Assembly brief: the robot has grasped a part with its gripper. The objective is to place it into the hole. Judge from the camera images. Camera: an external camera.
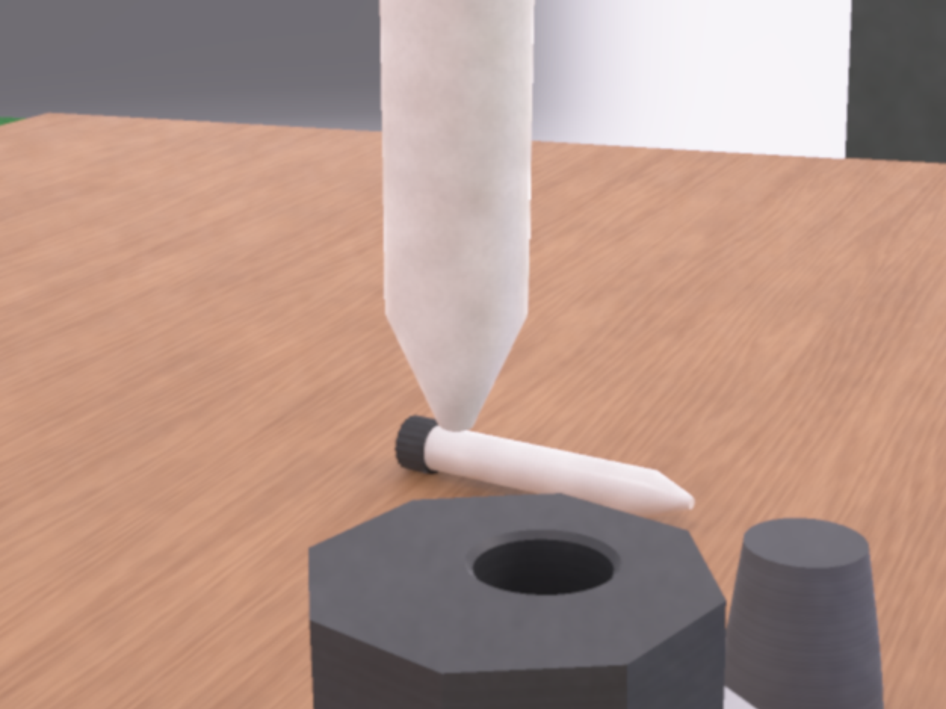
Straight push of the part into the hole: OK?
Not yet. Swing the part's tail end 7° further from the camera, pivoting on its tip. Shift the part 11 mm to the right and 12 mm further from the camera. Then guide it straight in.
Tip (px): (456, 424)
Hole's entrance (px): (542, 561)
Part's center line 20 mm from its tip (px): (456, 274)
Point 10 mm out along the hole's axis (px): (542, 491)
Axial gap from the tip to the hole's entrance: 24 mm
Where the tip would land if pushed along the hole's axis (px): (459, 600)
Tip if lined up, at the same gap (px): (541, 391)
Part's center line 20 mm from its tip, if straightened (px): (452, 267)
